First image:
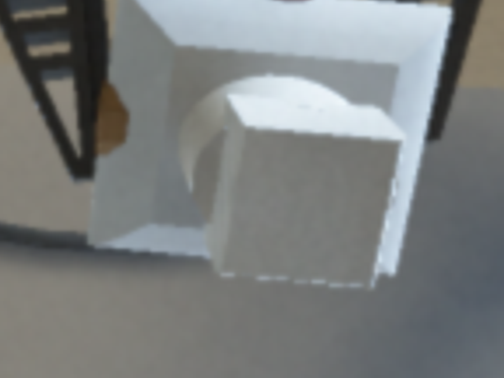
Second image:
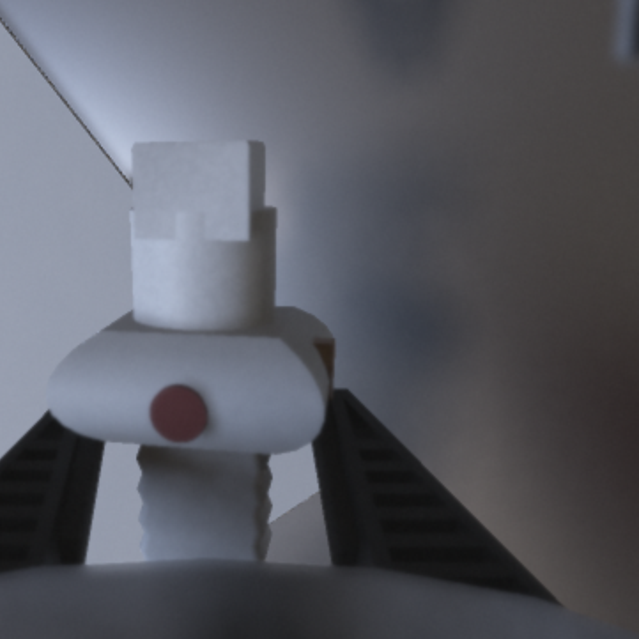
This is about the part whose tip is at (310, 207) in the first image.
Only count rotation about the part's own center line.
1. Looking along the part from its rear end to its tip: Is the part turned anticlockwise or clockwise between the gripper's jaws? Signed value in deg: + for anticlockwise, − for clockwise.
12.0
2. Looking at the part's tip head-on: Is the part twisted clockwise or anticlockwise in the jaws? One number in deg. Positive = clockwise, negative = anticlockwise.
12.0
